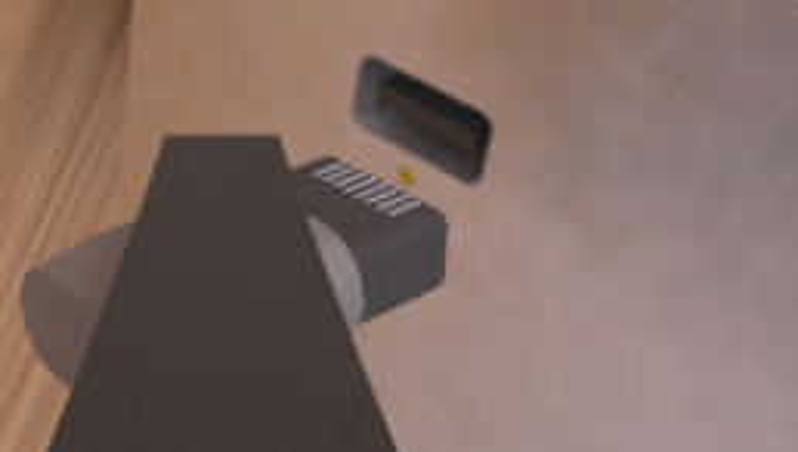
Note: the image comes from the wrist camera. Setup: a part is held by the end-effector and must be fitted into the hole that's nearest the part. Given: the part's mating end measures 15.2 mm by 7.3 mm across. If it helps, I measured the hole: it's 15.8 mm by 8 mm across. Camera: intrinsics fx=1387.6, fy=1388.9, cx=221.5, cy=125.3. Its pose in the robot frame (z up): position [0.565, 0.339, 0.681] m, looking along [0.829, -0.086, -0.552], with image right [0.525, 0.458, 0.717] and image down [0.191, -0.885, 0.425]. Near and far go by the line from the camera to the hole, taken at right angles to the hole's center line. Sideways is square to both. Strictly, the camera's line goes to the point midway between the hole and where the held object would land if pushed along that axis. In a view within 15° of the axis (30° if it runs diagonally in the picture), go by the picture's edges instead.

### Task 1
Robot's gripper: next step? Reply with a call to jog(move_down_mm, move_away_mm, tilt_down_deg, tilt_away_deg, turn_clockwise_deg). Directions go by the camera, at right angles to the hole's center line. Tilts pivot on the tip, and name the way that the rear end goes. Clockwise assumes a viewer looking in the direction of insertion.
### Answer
jog(-6.3, 6.7, 6, -6, 9)
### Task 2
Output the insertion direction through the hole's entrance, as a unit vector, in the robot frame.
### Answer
[0.84, 0.54, 0.00]
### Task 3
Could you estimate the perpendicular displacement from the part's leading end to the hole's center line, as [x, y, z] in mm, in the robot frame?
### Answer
[0.6, -0.9, -9.1]
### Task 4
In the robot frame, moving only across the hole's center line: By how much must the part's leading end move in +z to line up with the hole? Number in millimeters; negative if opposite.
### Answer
-9.1
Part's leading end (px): [383, 218]
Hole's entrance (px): [420, 119]
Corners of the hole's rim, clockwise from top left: [364, 52], [494, 118], [477, 188], [352, 119]
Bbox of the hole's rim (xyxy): [352, 52, 494, 188]
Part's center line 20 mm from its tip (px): [199, 296]
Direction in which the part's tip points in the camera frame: [0.78, -0.26, 0.56]
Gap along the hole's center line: 17.8 mm
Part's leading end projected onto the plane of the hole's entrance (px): [499, 150]
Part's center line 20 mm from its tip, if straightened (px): [223, 313]
